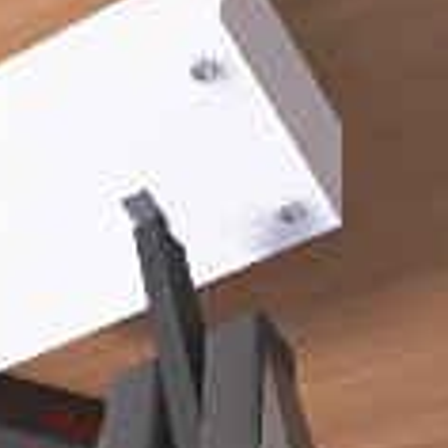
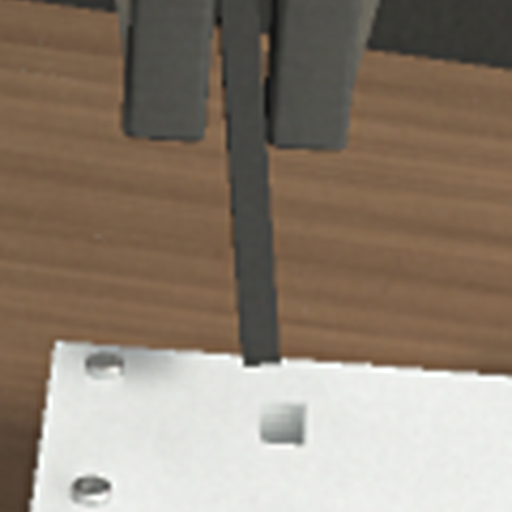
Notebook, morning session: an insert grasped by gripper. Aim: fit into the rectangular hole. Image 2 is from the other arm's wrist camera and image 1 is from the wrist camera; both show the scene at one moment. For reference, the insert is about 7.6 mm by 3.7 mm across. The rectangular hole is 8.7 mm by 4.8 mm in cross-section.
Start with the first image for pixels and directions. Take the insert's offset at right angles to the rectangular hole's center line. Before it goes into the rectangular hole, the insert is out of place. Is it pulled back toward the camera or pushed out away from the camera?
Pulled back
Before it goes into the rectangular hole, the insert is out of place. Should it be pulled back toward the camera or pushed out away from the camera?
Pushed out
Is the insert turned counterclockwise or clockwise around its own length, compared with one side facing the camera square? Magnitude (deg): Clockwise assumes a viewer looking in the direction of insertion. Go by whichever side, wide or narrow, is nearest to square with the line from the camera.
24° counterclockwise
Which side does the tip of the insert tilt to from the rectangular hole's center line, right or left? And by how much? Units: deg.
18° left
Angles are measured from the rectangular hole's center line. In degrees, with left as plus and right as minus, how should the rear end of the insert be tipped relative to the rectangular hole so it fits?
+18°
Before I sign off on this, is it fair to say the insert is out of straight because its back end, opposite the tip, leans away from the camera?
Yes
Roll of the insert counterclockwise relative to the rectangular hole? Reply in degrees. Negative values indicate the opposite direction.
3
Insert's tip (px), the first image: (158, 237)
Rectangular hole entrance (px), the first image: (148, 217)
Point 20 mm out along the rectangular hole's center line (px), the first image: (127, 297)
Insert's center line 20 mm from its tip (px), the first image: (182, 344)
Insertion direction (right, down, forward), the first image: [0.11, -0.48, 0.87]
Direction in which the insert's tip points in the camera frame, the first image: [-0.17, -0.62, 0.77]
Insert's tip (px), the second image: (260, 357)
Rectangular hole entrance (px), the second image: (282, 422)
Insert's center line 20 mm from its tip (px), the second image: (247, 164)
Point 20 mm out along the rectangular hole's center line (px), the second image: (300, 251)
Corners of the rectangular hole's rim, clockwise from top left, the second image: (258, 399), (304, 403), (305, 445), (259, 442)
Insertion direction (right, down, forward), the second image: [-0.13, 0.85, 0.50]
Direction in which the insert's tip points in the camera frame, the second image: [0.04, 0.97, 0.25]
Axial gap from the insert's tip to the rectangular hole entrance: 7.5 mm
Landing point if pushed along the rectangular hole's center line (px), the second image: (254, 420)
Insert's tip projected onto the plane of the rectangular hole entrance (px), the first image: (165, 209)
